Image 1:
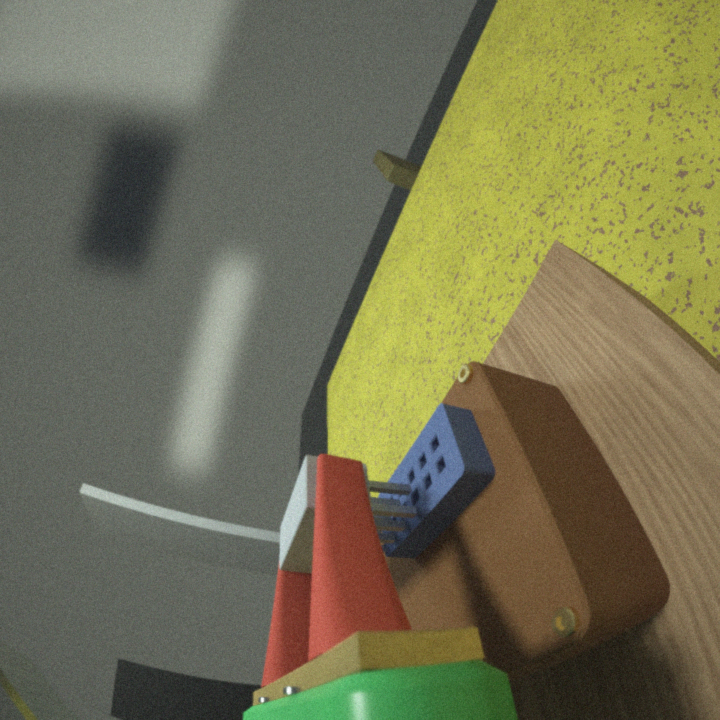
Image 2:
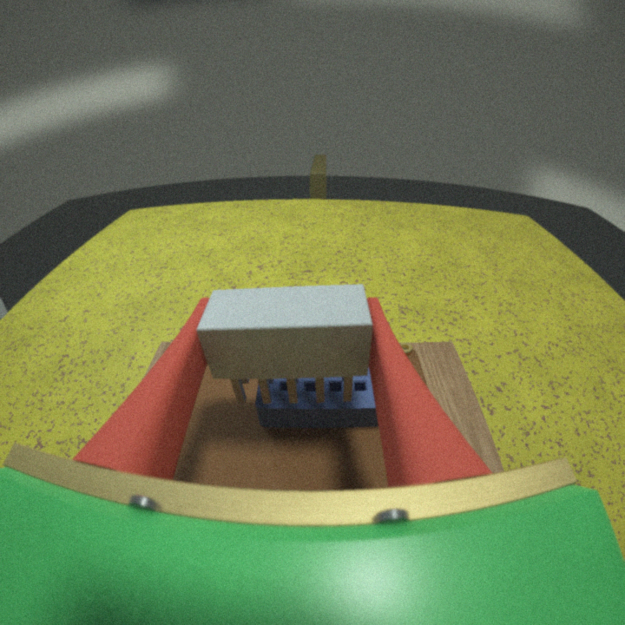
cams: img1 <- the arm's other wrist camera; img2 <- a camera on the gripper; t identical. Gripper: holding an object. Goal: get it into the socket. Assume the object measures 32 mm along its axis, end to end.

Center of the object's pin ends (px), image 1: (391, 528)
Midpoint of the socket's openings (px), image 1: (412, 486)
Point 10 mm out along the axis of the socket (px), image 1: (383, 482)
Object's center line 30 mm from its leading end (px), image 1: (298, 519)
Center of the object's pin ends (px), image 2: (294, 389)
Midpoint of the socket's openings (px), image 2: (335, 376)
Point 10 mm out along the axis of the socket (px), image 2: (336, 355)
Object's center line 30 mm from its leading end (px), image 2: (284, 312)
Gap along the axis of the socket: 3 mm
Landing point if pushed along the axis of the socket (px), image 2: (294, 395)
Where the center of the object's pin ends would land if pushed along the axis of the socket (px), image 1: (398, 528)
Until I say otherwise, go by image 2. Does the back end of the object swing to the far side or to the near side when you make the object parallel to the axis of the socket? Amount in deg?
Far side, 1°
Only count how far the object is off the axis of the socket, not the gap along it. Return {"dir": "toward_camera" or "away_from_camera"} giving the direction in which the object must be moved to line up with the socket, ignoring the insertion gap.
{"dir": "away_from_camera"}
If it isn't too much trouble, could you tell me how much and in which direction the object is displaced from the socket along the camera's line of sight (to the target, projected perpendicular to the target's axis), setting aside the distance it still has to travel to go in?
8 mm toward the camera
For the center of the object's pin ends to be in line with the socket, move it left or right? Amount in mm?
Right, 13 mm
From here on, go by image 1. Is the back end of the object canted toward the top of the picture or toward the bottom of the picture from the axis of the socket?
Down
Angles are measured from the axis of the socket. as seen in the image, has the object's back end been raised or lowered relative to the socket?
it's been lowered.
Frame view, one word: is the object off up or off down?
down
